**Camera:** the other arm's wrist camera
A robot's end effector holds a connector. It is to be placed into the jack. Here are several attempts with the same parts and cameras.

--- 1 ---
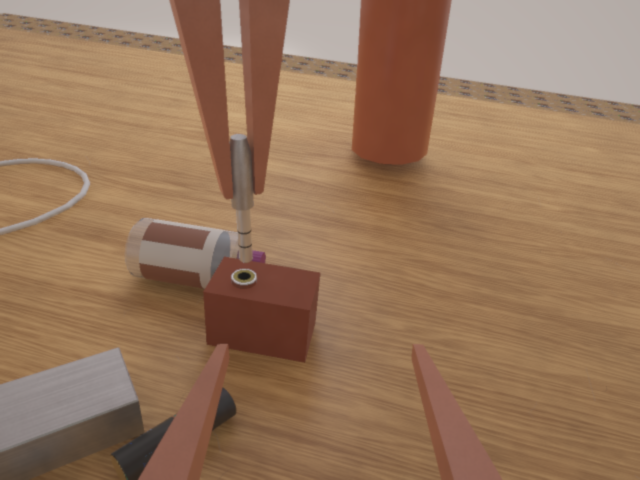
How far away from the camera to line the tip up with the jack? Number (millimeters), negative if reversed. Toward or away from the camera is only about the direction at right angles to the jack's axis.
3.0
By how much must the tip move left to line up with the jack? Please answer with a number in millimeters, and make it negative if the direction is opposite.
1.0
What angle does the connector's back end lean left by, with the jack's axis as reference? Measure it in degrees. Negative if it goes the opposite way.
3
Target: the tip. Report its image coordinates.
x=246, y=260
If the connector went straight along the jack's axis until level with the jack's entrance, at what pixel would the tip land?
x=246, y=279
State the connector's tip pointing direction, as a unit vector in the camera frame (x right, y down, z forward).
[-0.03, 0.83, 0.55]
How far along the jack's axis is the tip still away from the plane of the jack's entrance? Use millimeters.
11.9 mm

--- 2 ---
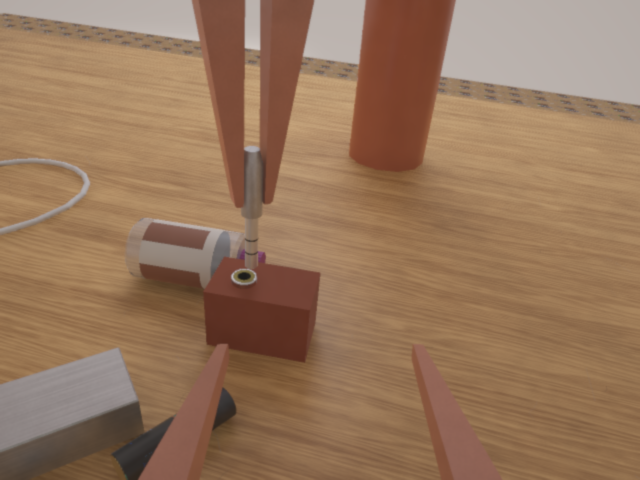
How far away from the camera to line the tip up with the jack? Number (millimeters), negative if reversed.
-1.4
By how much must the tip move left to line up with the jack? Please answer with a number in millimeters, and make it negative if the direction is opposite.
3.5
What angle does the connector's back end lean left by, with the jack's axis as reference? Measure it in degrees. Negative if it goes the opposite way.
0
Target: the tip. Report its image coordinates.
x=251, y=266
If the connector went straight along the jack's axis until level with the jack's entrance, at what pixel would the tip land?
x=251, y=274
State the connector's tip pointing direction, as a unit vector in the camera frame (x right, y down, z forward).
[-0.08, 0.84, 0.54]
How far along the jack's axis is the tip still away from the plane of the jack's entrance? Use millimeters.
4.8 mm

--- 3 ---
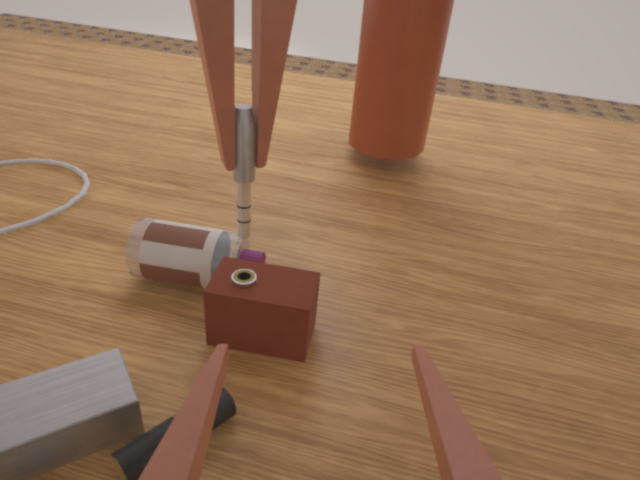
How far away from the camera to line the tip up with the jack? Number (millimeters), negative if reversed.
0.0
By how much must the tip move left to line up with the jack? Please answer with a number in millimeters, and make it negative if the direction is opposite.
0.0
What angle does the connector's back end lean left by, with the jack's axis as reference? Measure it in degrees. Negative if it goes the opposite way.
0
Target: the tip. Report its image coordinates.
x=244, y=236
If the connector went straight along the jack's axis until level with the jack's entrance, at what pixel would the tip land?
x=244, y=276
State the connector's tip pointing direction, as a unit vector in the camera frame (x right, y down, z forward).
[-0.08, 0.84, 0.54]
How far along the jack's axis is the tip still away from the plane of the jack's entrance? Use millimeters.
23.3 mm

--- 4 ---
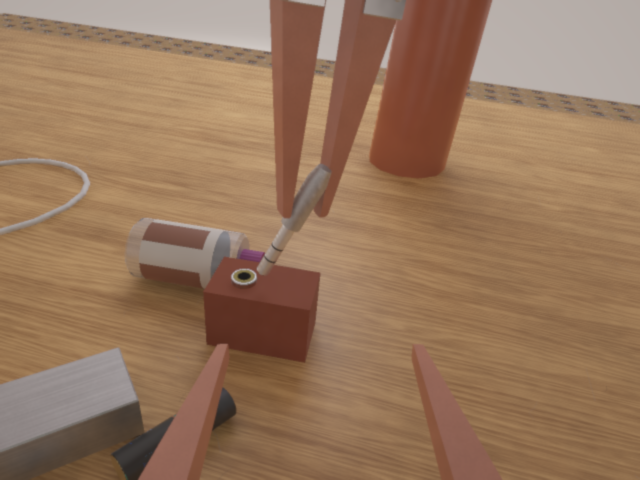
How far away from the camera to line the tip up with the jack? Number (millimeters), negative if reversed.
4.8
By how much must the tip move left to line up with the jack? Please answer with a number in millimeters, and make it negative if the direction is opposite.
8.6
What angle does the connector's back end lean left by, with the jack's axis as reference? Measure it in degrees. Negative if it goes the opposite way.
-25
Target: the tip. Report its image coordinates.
x=262, y=272
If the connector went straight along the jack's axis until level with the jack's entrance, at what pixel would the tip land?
x=261, y=282
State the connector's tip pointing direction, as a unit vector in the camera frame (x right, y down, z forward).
[-0.49, 0.75, 0.45]
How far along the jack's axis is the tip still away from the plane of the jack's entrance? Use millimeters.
6.0 mm

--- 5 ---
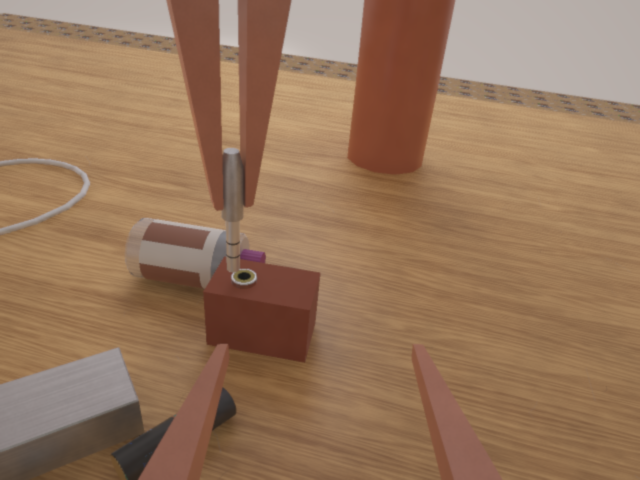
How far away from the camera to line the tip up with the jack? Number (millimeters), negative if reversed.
1.2
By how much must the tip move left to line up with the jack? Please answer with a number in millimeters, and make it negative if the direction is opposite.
-5.1
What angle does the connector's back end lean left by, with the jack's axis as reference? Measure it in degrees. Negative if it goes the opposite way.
0
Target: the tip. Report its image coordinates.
x=233, y=270
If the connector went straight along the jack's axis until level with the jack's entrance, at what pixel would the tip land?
x=233, y=277
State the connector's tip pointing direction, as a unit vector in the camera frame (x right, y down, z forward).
[-0.08, 0.84, 0.54]
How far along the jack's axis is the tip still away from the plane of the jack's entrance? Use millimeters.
4.8 mm

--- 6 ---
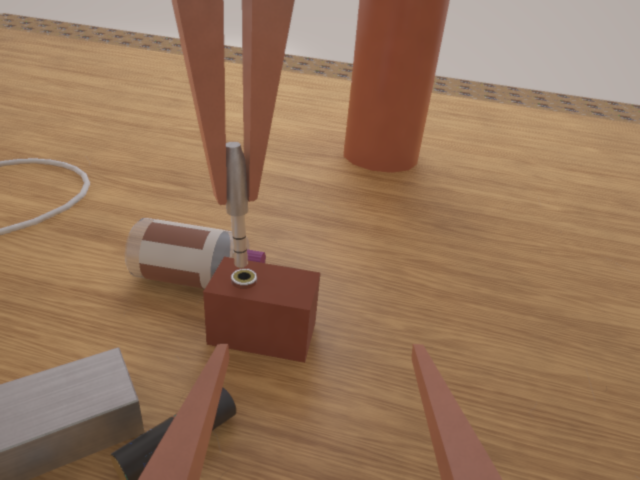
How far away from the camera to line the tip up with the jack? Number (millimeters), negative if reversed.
0.3
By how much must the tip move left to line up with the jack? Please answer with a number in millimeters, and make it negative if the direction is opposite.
-1.3
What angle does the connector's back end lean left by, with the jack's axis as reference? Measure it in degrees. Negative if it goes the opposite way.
3
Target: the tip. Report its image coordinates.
x=241, y=265
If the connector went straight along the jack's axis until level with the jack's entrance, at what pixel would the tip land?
x=241, y=276
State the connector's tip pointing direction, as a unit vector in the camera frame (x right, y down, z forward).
[-0.03, 0.84, 0.54]
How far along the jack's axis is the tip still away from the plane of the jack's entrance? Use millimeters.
7.0 mm

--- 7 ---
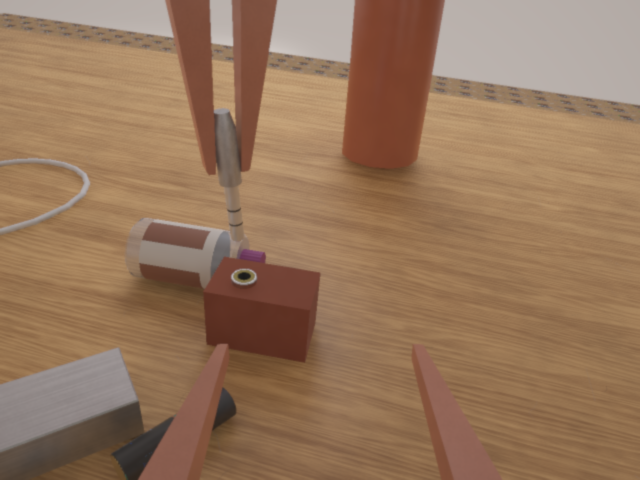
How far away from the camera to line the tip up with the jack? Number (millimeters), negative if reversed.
0.3
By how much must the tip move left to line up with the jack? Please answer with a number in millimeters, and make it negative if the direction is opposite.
-2.8
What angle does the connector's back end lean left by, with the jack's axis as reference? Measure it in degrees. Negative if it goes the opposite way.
5
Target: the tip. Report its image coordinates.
x=237, y=239
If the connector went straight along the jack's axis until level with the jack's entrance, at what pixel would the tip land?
x=238, y=276
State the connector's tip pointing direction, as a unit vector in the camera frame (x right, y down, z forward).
[0.01, 0.82, 0.58]
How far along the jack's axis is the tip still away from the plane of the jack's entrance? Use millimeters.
22.1 mm

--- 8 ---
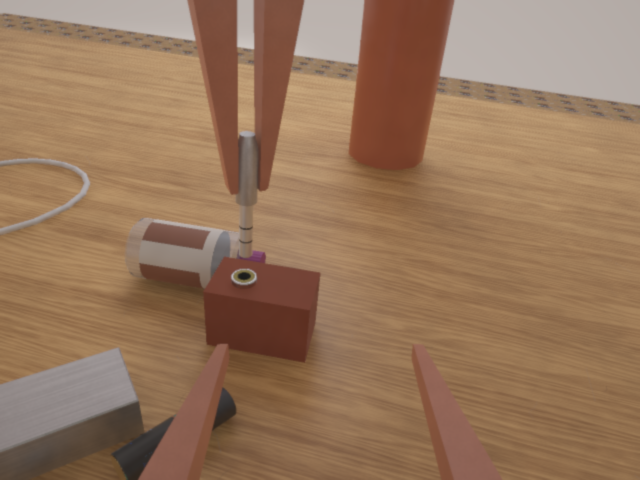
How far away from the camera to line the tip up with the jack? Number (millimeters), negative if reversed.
-1.7
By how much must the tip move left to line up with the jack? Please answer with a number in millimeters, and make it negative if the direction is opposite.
0.8
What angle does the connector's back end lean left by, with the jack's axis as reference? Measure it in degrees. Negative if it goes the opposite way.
-1
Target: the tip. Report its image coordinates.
x=245, y=255
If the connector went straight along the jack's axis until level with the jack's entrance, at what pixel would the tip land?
x=245, y=274
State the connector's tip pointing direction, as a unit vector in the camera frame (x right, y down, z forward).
[-0.09, 0.84, 0.54]
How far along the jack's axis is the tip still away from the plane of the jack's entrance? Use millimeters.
11.2 mm
